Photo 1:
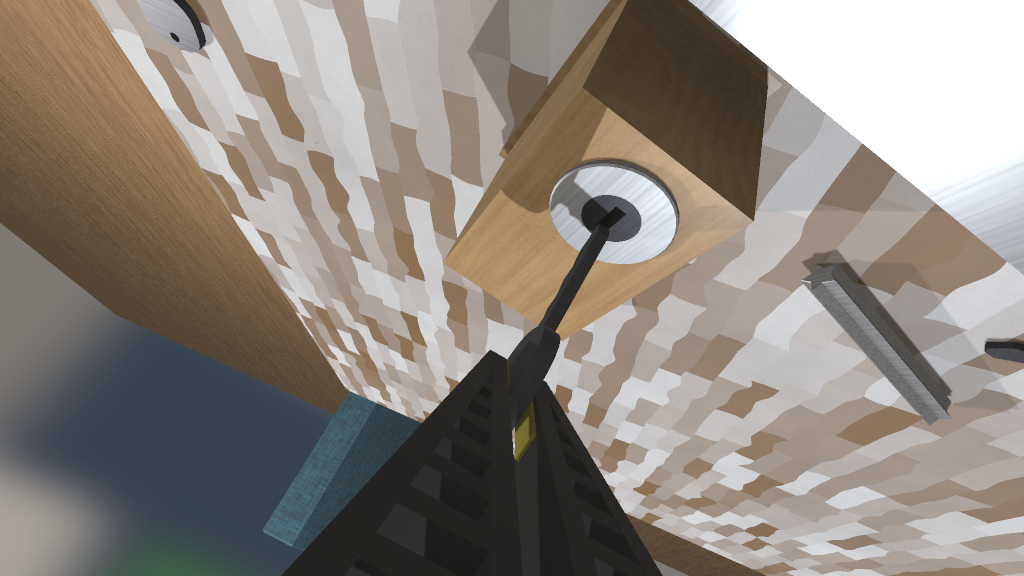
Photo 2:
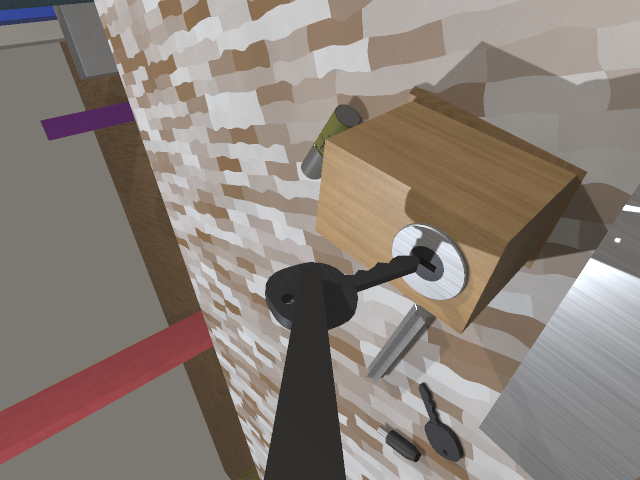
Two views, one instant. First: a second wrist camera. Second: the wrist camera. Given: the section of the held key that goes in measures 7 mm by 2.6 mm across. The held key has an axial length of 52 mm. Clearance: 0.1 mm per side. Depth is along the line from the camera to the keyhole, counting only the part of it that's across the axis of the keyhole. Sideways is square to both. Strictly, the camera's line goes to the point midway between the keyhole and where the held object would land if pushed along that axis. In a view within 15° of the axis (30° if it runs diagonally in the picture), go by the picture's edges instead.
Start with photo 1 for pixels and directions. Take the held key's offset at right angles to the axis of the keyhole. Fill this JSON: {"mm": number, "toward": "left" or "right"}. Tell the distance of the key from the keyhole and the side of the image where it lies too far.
{"mm": 0.9, "toward": "left"}
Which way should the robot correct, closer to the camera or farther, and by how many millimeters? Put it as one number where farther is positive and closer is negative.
-2.9 mm
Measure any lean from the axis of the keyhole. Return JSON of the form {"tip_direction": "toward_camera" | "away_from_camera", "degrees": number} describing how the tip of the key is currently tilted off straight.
{"tip_direction": "toward_camera", "degrees": 15}
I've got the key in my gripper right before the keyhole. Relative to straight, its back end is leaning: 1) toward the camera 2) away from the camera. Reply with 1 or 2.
2
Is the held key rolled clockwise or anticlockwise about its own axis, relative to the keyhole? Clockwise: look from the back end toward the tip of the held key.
anticlockwise
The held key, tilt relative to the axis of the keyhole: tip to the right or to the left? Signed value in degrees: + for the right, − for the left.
9
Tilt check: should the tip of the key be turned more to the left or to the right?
left
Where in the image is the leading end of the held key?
(602, 228)
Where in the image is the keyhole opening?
(610, 219)
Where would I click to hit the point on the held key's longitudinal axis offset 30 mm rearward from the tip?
(536, 344)
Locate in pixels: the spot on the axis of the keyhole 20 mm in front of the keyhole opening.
(586, 287)
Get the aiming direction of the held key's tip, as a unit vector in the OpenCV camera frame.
[0.49, -0.80, 0.34]
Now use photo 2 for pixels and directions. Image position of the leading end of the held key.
(417, 260)
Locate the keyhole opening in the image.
(426, 263)
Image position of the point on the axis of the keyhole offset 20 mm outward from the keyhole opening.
(388, 295)
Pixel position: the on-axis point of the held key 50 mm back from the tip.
(277, 306)
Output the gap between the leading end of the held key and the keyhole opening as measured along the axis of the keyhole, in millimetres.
0.5 mm
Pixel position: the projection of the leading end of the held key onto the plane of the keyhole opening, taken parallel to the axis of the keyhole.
(418, 259)
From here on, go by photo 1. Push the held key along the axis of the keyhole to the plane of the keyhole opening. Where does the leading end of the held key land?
(603, 227)
